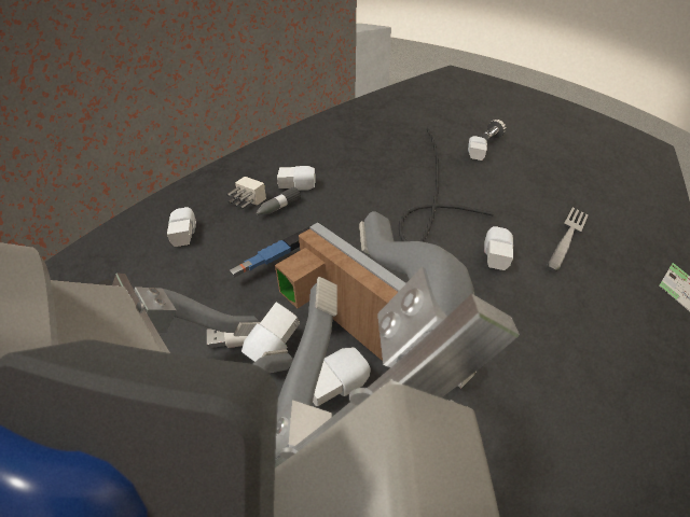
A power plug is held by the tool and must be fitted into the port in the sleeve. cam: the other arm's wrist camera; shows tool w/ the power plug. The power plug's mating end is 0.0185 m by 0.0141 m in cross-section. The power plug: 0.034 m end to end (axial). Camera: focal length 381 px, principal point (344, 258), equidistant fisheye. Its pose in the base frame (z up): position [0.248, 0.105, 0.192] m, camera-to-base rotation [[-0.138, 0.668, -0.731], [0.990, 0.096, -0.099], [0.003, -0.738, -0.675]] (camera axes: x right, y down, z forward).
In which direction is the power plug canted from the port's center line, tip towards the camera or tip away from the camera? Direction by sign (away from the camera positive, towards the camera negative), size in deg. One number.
-8
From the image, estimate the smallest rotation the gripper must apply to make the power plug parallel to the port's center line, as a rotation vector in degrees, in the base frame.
[-12, -14, -11]
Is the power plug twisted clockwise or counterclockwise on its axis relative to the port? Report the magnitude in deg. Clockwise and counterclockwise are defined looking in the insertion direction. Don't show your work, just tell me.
14° clockwise
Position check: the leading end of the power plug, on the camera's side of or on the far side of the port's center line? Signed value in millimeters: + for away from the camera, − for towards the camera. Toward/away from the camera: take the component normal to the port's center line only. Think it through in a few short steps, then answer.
Tip at (288, 313), port at (286, 287)
Gap along the axis ≈ 3.6 mm
Pushed straight in, it lands at (293, 310)
Its miss has a component of 6.1 px away from the camera
Scale that way ≈ 0.6 px/mm
Offset = 6.1 / 0.6 = 10.2 mm
So: 10.2
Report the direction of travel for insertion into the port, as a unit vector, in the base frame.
[-0.78, 0.63, 0.00]
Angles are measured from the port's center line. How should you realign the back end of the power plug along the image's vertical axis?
Tilt it up
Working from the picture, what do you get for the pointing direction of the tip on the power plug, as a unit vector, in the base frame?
[-0.84, 0.43, 0.32]
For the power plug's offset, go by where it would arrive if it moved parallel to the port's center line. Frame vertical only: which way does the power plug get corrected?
Toward the top
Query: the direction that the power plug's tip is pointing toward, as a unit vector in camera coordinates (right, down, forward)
[0.55, -0.76, 0.36]
